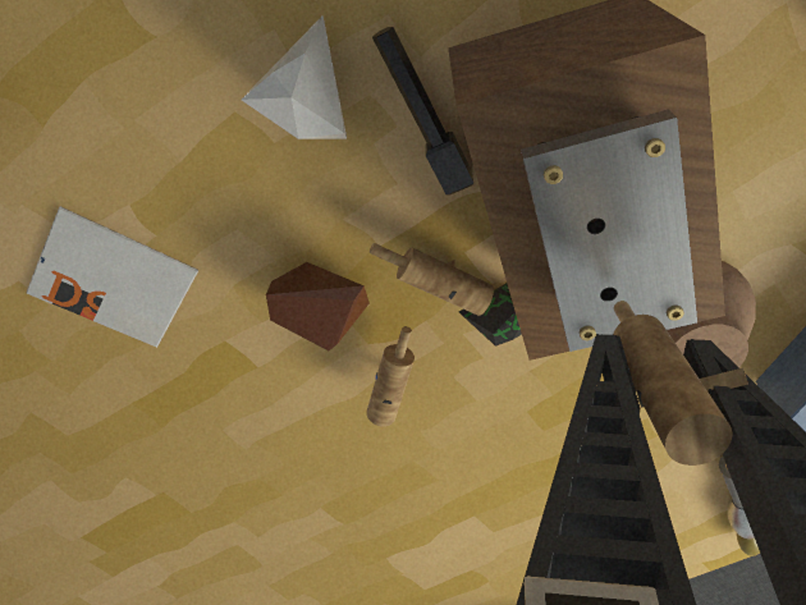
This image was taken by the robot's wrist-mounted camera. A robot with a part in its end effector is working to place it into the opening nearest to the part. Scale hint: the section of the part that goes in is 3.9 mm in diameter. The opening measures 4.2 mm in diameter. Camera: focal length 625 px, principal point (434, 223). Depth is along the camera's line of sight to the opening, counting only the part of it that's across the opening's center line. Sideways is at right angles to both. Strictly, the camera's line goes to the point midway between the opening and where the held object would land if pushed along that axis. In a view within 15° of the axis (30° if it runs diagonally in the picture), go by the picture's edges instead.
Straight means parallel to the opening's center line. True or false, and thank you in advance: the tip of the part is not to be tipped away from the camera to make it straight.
True

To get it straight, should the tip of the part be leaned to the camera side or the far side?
Lean it 5° to the camera side.

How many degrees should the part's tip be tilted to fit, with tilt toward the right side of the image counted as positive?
4°

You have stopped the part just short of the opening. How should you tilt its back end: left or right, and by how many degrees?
Left, 4°

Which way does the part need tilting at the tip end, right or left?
Right

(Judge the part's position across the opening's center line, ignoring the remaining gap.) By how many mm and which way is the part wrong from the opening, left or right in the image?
1.5 mm right

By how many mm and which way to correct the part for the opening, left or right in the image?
1.5 mm left
